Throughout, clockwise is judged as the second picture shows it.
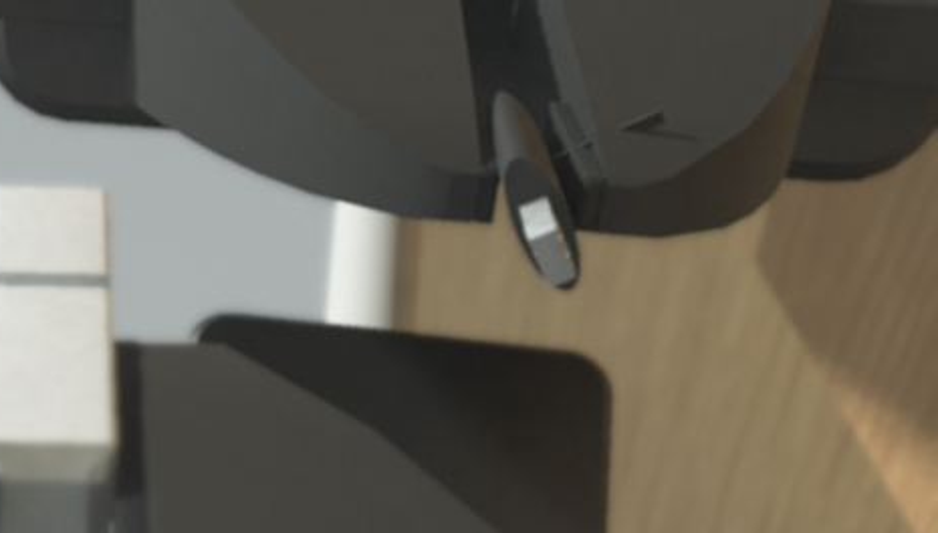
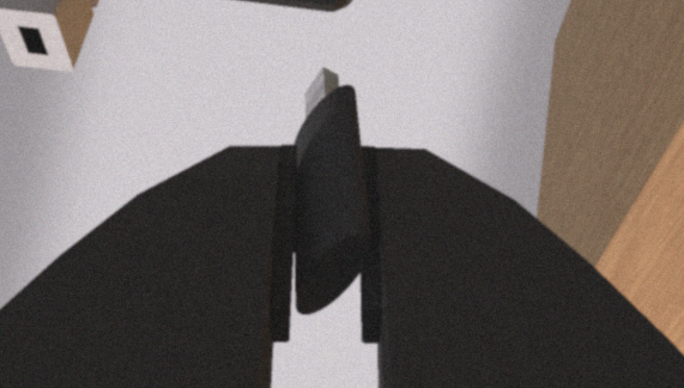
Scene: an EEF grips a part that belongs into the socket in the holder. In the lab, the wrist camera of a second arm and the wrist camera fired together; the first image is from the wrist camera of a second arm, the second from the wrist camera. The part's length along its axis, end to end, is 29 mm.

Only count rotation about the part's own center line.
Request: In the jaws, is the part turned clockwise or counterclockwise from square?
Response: Clockwise
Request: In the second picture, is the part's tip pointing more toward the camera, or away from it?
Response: Away
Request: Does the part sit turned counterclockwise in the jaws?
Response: No
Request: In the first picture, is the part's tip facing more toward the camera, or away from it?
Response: Toward
